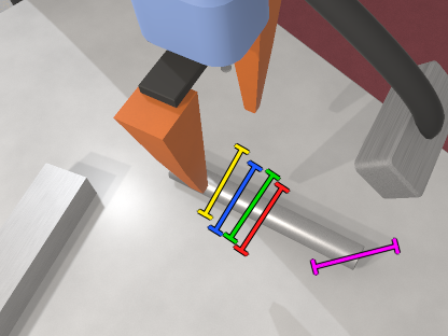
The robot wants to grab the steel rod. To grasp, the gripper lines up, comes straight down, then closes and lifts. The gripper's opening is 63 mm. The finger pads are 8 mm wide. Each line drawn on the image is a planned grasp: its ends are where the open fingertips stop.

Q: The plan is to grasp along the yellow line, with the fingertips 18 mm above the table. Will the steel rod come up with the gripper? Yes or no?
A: No
